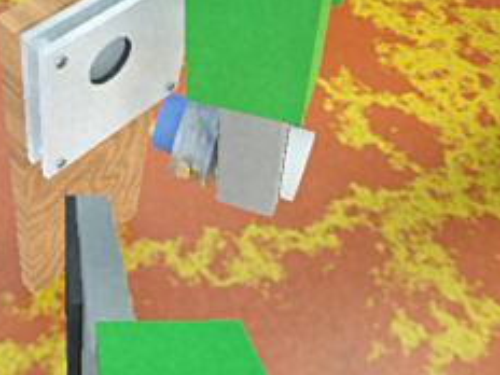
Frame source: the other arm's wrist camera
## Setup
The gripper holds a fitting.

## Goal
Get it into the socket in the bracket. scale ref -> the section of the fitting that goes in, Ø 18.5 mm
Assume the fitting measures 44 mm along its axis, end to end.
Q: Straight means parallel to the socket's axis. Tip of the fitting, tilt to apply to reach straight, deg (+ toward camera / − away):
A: -10°
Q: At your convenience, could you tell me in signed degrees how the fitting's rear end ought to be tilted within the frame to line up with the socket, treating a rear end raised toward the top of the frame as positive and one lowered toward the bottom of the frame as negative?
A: -21°
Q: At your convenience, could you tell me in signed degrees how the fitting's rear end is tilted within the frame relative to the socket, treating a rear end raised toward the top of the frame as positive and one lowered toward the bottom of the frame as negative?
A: +21°
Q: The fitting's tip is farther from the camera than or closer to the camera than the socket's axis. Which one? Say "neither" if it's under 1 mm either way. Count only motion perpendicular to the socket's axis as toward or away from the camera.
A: farther
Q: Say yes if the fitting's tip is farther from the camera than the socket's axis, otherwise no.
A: yes
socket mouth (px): [110, 61]
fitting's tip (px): [162, 120]
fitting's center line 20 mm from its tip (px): [223, 140]
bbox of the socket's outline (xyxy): [89, 36, 131, 85]
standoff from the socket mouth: 24 mm
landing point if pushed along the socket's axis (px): [109, 77]
